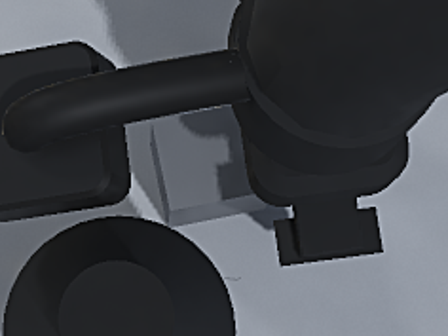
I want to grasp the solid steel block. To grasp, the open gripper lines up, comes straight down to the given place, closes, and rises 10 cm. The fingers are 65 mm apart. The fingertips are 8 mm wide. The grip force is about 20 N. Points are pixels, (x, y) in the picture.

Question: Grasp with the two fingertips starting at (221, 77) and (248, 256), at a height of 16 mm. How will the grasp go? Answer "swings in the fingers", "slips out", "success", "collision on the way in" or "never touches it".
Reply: success
